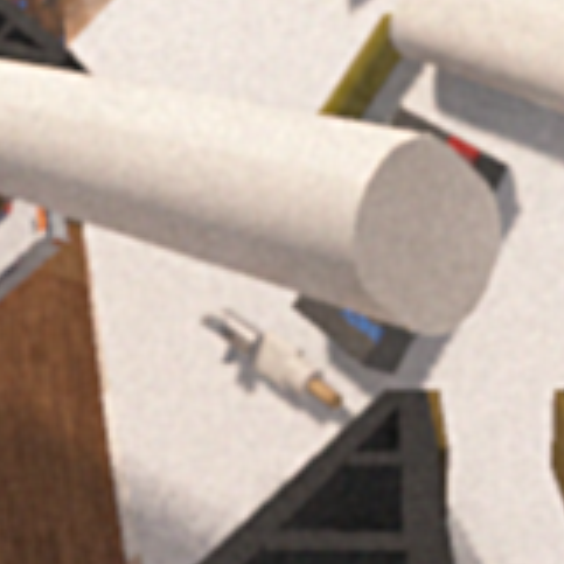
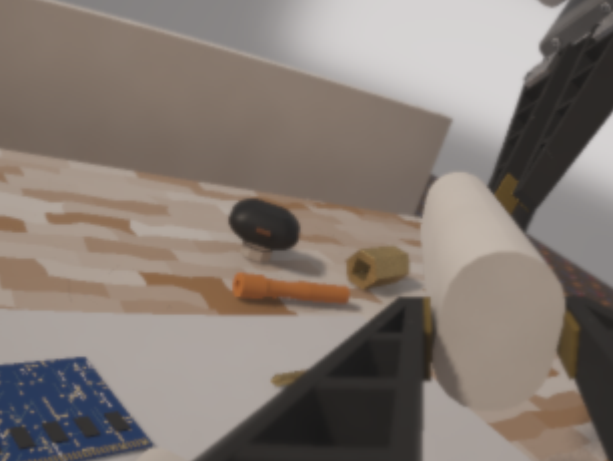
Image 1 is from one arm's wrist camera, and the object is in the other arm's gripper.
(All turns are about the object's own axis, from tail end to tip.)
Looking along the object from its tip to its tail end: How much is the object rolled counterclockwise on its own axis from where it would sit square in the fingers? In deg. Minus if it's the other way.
11
